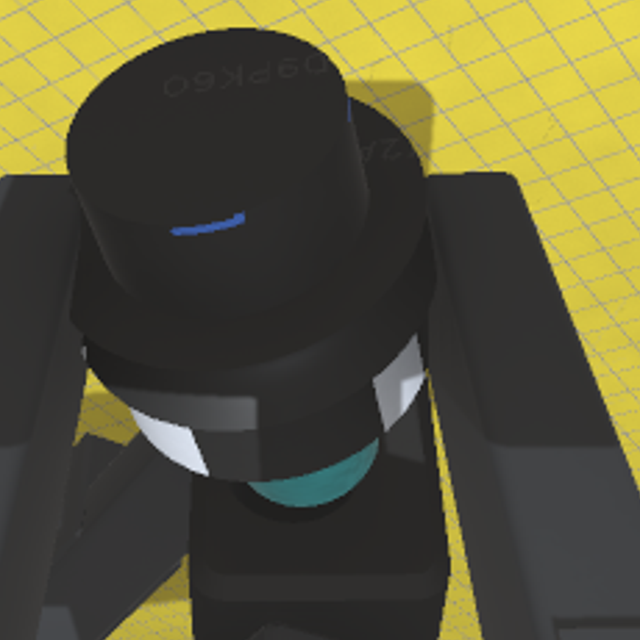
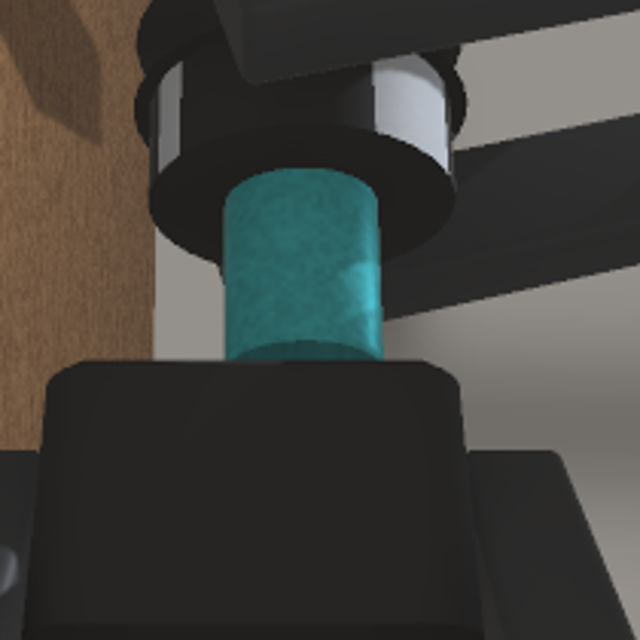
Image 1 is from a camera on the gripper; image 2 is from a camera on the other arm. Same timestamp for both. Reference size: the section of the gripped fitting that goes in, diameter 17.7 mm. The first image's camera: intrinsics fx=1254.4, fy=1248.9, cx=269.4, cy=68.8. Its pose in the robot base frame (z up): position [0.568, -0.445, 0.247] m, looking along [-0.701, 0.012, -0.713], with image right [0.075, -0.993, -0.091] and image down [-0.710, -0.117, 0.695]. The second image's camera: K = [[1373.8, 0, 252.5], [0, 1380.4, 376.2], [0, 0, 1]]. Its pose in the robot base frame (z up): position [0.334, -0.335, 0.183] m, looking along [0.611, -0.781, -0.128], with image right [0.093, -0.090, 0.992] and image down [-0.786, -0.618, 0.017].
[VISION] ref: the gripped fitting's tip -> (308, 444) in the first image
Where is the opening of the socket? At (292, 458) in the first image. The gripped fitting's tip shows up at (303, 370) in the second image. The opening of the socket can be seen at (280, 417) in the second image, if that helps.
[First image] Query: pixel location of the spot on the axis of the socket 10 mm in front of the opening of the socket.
(293, 411)

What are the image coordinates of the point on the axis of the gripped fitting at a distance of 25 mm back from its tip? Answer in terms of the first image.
(267, 315)

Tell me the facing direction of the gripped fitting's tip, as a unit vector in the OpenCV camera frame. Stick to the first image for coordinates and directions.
[0.20, 0.76, 0.62]

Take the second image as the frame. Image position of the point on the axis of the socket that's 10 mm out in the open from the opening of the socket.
(279, 339)

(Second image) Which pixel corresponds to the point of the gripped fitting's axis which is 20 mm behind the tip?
(301, 210)

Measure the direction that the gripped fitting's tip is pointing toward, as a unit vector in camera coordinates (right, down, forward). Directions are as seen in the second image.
[0.00, 0.93, -0.38]

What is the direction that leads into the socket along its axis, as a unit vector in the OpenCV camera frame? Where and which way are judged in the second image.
[0.00, 0.83, -0.56]

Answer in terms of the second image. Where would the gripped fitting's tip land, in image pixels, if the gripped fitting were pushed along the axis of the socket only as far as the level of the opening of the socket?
(305, 426)

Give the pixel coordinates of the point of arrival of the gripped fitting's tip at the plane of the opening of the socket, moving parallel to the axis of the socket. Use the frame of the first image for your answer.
(306, 477)

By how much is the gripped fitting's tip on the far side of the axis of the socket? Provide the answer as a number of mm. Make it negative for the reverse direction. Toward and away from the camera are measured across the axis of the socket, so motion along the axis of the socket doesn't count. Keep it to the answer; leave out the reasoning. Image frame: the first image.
-2.6

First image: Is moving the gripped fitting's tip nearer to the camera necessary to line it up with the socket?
no

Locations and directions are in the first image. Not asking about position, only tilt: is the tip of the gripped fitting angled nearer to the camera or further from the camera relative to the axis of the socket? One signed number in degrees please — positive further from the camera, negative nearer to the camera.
1

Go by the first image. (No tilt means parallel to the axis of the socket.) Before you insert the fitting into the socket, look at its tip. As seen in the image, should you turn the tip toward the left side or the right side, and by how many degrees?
The left side, 12 degrees

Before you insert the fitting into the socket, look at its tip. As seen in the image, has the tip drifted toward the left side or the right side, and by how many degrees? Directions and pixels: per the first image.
The right side, 12 degrees

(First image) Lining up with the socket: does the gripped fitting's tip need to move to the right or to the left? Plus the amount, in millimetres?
2.0 mm left

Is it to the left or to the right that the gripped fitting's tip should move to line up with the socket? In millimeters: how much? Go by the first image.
2.0 mm left

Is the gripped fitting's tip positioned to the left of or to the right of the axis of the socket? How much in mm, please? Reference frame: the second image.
2.6 mm right

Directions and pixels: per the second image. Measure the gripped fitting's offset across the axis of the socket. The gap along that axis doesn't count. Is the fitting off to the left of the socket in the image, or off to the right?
It's off to the right.
